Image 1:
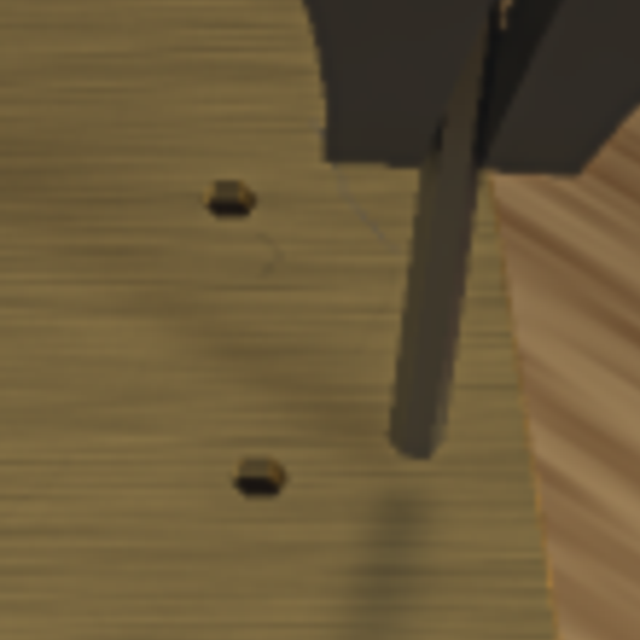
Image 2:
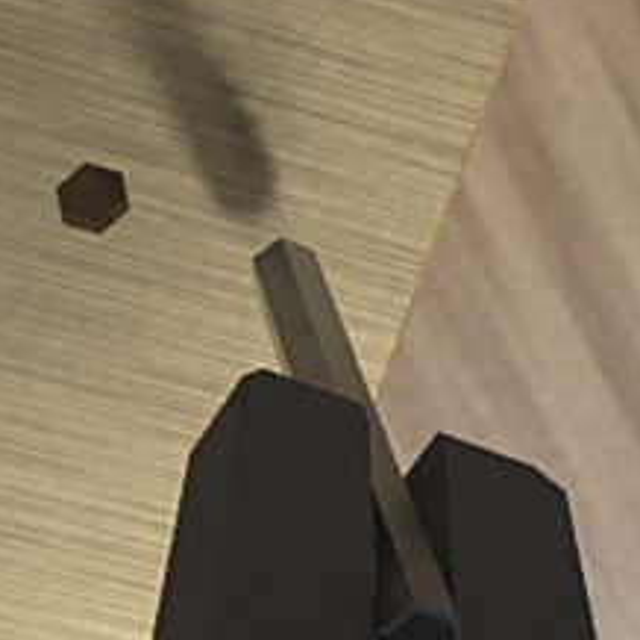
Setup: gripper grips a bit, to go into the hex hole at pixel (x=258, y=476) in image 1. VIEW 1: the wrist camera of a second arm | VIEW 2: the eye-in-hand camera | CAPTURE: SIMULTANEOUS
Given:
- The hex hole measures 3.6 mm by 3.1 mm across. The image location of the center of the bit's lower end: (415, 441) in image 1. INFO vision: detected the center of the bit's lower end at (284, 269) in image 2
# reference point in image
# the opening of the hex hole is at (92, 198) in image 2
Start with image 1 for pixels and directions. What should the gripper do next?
Roll the bit 5 deg counterclockwise, as seen from its back end. Shift the bit 8.6 mm left and 1.9 mm toward the camera. Then push it straight in.
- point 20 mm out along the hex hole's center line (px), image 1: (291, 238)
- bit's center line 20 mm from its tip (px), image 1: (446, 201)
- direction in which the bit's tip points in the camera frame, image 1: [0.03, 0.59, 0.80]
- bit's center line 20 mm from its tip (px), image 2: (350, 453)
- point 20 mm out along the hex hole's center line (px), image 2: (145, 372)
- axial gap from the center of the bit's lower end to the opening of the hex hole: 2.8 mm
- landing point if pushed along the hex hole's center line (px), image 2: (274, 246)
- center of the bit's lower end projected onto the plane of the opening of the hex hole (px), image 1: (409, 474)

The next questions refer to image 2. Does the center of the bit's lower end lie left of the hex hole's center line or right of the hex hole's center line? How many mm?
7.0 mm right

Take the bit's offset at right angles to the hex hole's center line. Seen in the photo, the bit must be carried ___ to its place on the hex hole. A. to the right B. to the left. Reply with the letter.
B
